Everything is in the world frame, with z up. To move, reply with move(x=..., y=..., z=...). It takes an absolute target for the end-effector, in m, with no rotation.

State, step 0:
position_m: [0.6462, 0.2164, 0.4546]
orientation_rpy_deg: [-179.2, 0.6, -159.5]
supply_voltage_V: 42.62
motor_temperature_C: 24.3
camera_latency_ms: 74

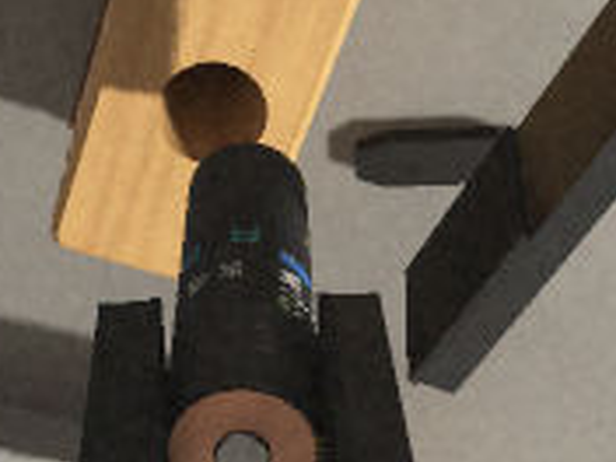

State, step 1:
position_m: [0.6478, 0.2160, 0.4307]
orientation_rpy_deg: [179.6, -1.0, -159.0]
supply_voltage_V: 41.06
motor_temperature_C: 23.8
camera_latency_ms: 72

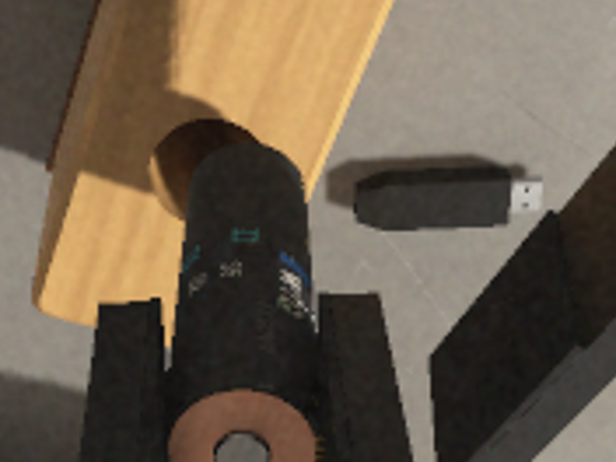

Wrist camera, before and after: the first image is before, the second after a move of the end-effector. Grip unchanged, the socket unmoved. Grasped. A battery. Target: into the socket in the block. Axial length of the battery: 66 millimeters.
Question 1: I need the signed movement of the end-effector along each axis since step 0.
[0.0016, -0.0004, -0.0239]
